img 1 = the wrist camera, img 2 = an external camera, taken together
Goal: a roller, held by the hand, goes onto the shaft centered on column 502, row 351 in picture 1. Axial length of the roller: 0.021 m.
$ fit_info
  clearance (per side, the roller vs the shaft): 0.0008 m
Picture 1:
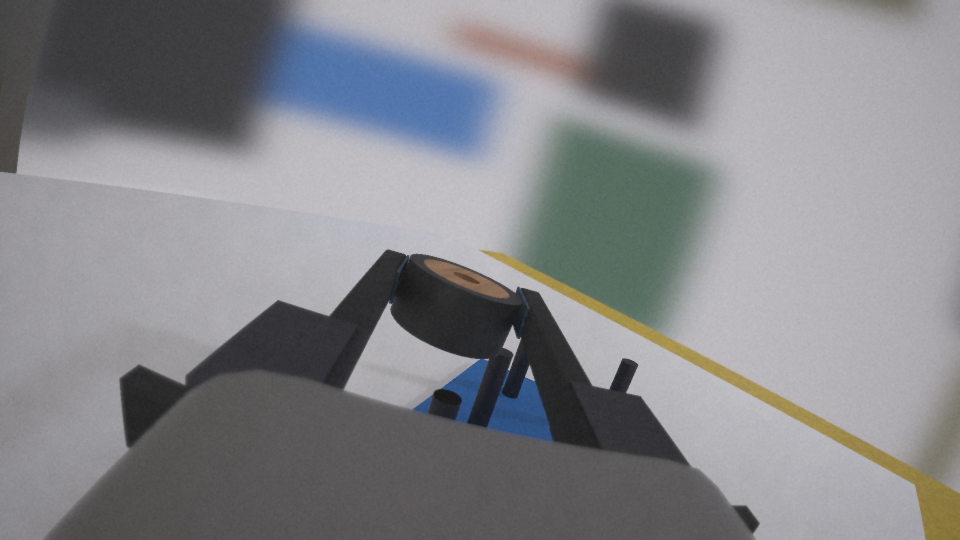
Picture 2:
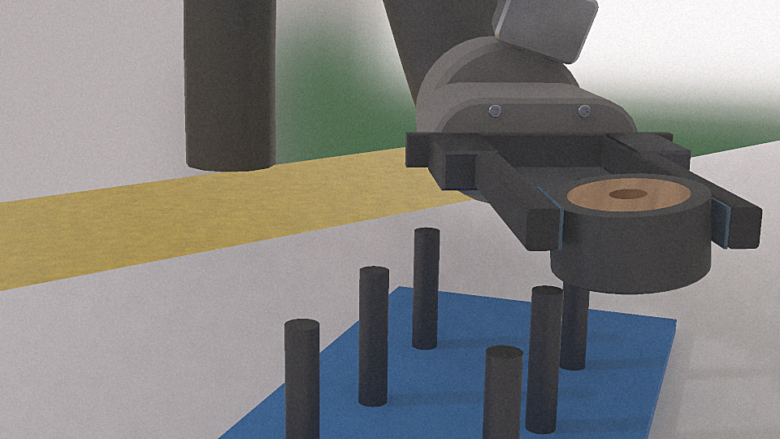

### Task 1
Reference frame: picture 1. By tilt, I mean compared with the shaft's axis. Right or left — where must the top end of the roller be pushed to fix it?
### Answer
It must be pushed to the left.

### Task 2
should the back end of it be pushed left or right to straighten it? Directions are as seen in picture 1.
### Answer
left

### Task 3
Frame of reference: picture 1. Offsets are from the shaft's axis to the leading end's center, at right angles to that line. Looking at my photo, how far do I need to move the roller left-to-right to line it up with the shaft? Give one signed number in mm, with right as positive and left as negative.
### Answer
+23.2 mm

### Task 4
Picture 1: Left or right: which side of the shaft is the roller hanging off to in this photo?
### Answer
left

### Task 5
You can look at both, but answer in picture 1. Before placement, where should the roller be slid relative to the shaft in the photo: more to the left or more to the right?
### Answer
It should be slid more to the right.

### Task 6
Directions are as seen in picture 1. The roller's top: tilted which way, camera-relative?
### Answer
Away from the camera.

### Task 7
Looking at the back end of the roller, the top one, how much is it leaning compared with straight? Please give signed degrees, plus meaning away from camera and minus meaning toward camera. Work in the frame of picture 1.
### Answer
+3°

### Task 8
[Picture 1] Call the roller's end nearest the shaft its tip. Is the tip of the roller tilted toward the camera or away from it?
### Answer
toward

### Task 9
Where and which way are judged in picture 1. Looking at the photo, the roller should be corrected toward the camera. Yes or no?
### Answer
No
